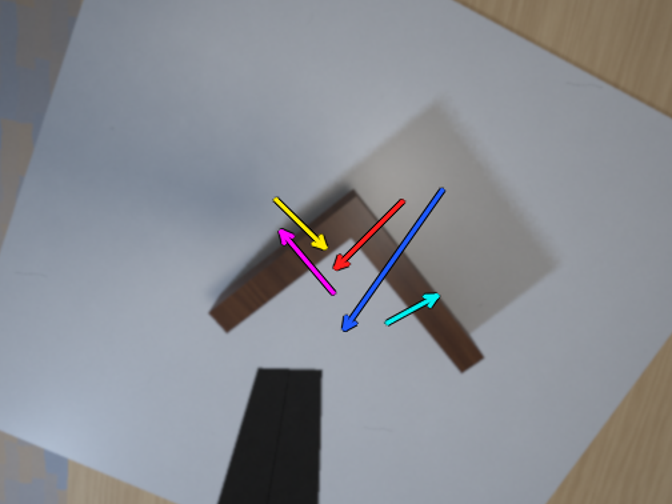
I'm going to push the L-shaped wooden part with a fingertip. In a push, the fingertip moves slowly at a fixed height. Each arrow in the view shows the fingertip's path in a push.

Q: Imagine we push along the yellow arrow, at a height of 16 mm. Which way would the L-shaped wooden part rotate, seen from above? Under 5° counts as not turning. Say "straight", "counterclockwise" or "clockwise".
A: straight
